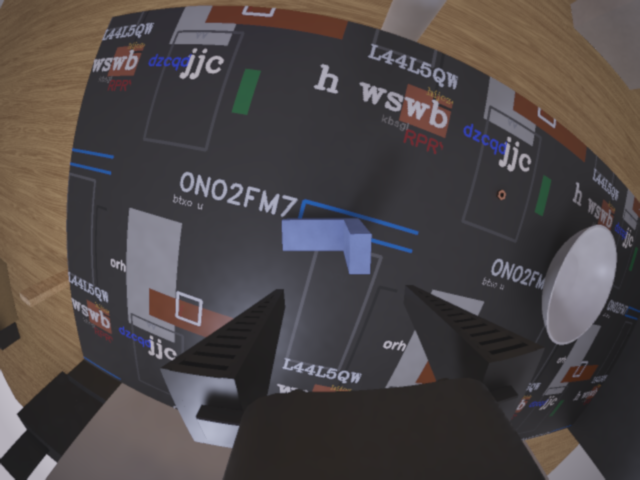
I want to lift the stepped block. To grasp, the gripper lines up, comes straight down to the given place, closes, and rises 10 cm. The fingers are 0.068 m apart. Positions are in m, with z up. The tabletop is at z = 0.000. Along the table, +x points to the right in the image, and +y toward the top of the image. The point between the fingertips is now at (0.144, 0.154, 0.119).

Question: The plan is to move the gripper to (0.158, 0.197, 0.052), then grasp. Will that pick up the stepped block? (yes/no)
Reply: no
